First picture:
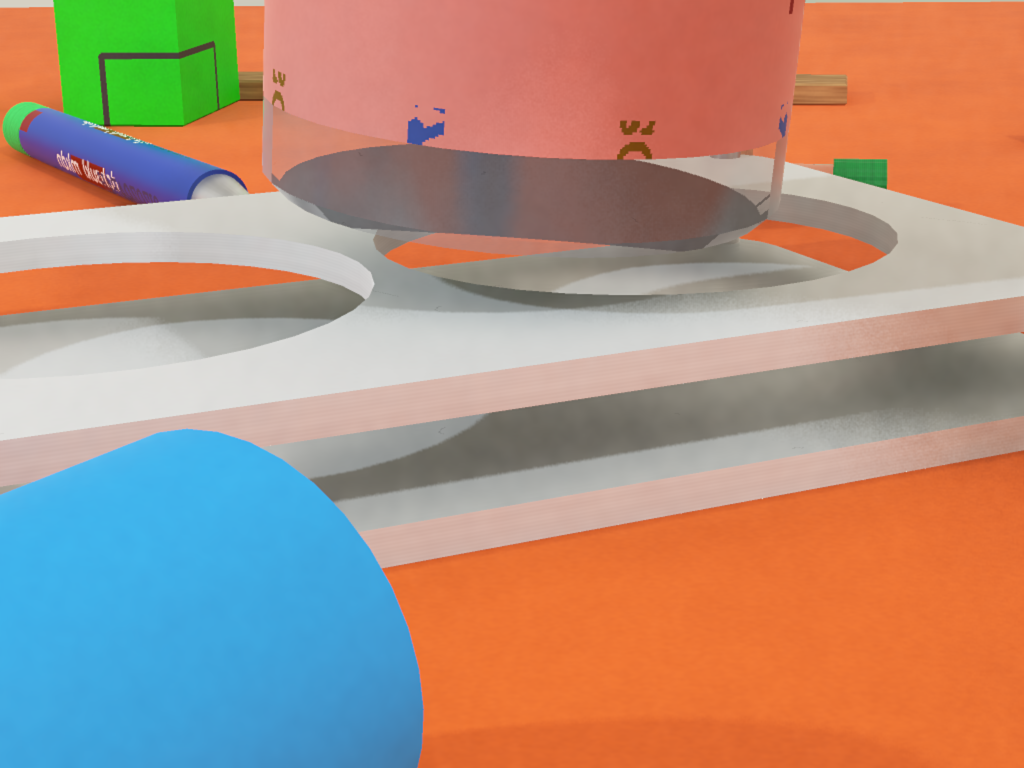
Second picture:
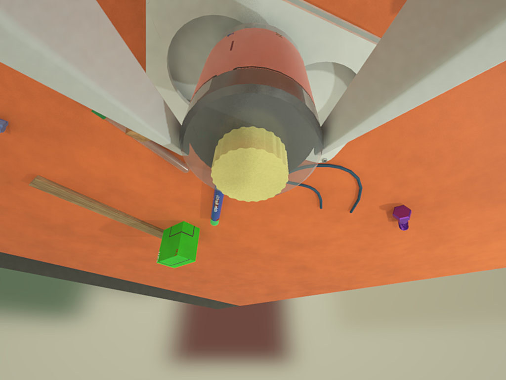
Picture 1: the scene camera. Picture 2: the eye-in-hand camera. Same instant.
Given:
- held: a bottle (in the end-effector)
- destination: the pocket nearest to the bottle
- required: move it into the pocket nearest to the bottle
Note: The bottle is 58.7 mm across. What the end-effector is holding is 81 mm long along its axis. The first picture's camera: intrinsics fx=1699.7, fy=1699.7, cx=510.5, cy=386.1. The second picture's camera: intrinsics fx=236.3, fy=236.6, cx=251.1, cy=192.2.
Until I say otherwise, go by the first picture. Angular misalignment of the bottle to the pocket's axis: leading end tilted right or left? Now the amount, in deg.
5° left
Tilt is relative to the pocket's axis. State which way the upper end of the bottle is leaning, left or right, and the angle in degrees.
Right, 5 degrees
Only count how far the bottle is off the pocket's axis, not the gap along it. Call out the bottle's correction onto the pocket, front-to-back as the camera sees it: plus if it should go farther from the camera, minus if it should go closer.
+17.1 mm
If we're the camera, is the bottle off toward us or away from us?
toward us
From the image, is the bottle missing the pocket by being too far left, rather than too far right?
Yes
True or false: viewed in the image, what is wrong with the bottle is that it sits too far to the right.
False
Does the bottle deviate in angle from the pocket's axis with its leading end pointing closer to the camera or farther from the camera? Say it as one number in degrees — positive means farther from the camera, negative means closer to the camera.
2
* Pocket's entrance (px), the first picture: (632, 231)
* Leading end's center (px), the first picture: (520, 193)
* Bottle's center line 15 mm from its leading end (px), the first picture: (529, 61)
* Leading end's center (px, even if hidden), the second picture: (254, 79)
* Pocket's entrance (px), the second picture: (220, 76)
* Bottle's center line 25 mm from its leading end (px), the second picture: (253, 101)
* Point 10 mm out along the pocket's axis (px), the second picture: (219, 85)
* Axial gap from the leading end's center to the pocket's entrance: 8.3 mm
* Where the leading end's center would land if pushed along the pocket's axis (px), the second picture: (254, 72)
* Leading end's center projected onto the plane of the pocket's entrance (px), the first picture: (521, 263)
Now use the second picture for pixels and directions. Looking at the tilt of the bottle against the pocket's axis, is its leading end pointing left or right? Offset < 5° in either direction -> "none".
none
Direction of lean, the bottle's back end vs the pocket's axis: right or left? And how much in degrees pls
2° left
